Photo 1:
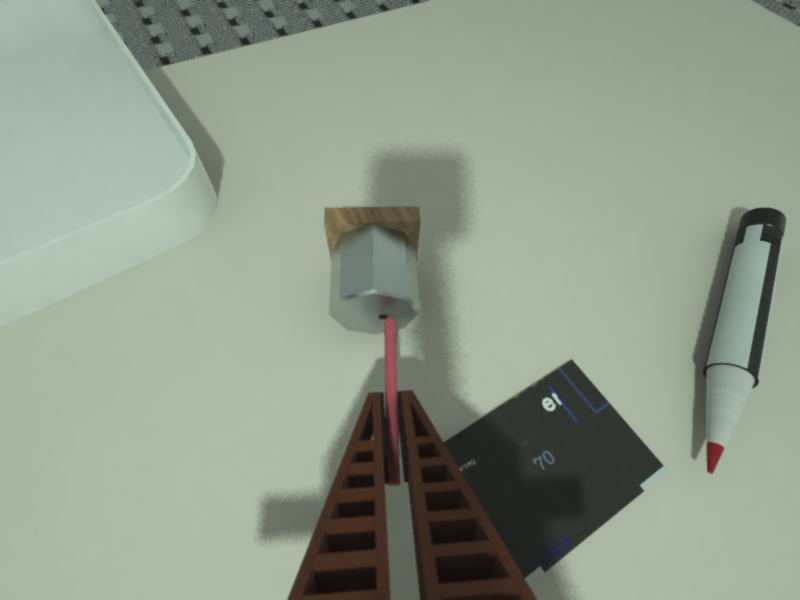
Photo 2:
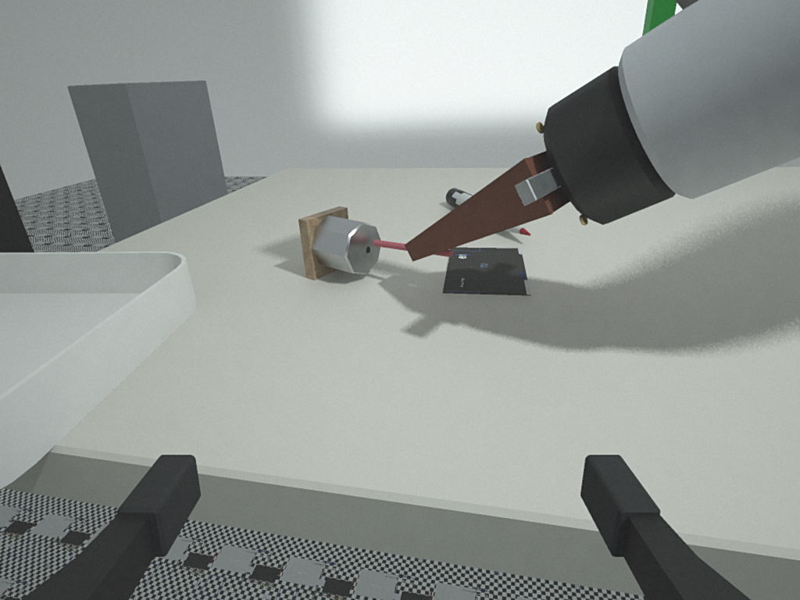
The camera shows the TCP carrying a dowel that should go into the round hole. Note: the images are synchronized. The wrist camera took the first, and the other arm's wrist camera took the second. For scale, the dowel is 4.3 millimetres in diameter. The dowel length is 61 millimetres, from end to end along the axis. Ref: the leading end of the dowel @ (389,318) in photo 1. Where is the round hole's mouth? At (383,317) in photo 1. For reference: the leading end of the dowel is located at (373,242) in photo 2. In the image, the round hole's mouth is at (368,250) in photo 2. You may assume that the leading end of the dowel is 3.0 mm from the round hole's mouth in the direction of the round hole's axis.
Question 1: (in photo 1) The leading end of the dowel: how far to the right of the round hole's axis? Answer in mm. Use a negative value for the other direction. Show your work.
Leading end at (389,318), round hole at (383,317)
Gap along the axis ≈ 3.0 mm
Pushed straight in, it lands at (389,311)
Its miss has a component of 5.8 px to the right
Scale that way ≈ 2.51 px/mm
Offset = 5.8 / 2.51 = 2.3 mm
Answer: 2.3
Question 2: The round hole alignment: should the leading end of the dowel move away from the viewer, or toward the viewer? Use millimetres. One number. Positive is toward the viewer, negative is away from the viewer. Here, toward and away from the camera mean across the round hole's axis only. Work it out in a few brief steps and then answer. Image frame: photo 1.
Photo 1: leading end at (389,318), round hole at (383,317)
Photo 2: leading end at (373,242), round hole at (368,250)
Let g be the gap along the axis, d the offset away from photo 1's camera, and s the offset to the right in photo 1
s ≈ 2.3 mm
In photo 1 it looks 0.2 mm out along the axis: 0.88 g + 0.47 d = 0.2
In photo 2 it looks -5.5 mm across the axis (down is positive): 0.9 d - 0.44 s = -5.5
Solving: g = 2.9 mm, d = -5.0 mm
Answer: -5.0
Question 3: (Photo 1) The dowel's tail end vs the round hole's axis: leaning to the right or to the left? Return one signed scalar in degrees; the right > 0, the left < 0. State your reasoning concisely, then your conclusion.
Leading end at (389,318)
50 mm back along its center line: (392,448)
If it were straight, that would be at (394,451)
The difference has a component of 1.9 px to the left
At about 3.05 px/mm, that's 1.9 / 3.05 = 0.6 mm
Its tail end leans asin(0.6 / 50) = 1° that way, so its leading end points to the right
Answer: -1
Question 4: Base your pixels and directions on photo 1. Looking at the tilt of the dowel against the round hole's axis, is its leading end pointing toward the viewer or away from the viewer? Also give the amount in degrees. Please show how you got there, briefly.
Leading end at (389,318)
50 mm back along its center line: (392,448)
If it were straight, that would be at (394,451)
The difference has a component of 2.1 px toward the viewer
At about 0.63 px/mm, that's 2.1 / 0.63 = 3.3 mm
Its tail end leans asin(3.3 / 50) = 4° that way, so its leading end points away from the viewer
Answer: 4° away
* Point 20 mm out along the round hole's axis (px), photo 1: (385,363)
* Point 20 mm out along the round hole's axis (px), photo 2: (392,255)
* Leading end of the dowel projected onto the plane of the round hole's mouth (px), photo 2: (370,242)
